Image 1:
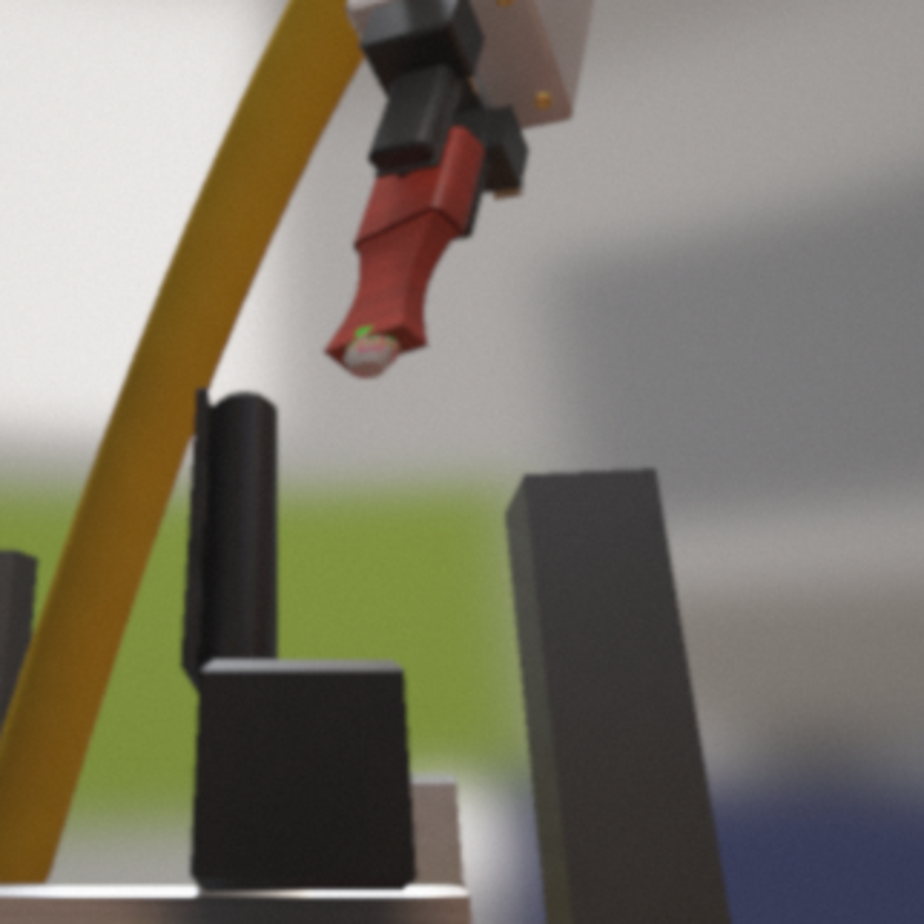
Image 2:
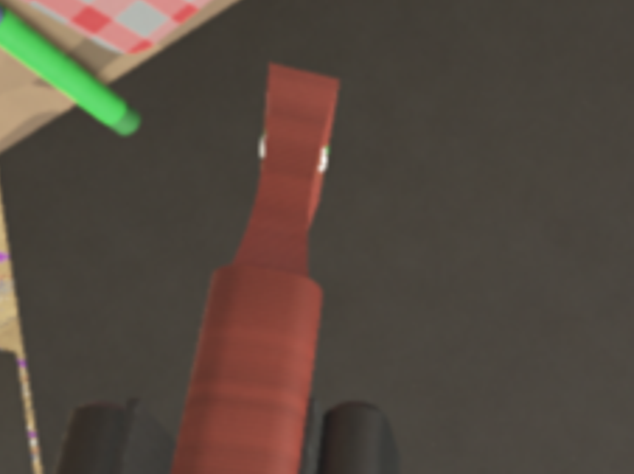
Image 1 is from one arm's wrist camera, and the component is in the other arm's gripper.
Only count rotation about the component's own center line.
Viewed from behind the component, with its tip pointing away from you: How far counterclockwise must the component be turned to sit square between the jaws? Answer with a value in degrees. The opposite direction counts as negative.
17.9
